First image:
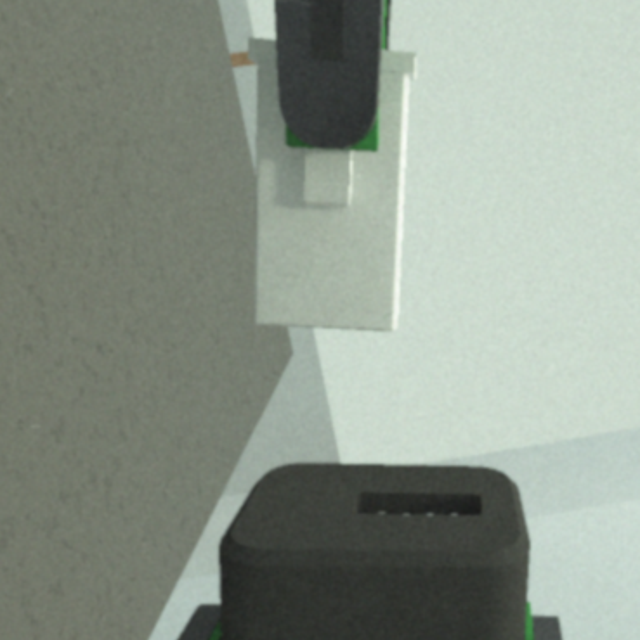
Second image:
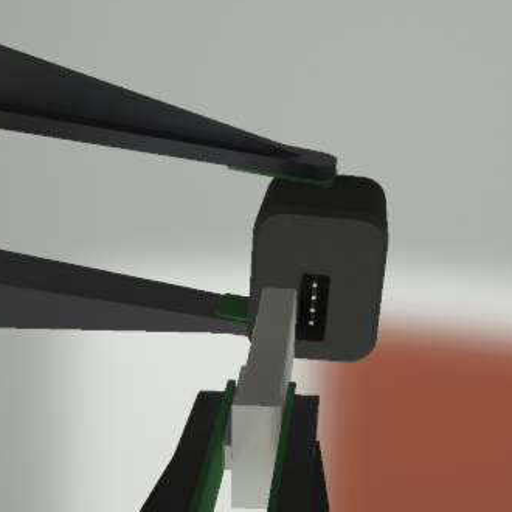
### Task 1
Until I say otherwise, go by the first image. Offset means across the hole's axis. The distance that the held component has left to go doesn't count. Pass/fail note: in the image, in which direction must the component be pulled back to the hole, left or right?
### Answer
Right
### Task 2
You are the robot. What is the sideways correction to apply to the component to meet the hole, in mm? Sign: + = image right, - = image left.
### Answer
+10.8 mm
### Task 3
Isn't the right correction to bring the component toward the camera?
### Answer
No
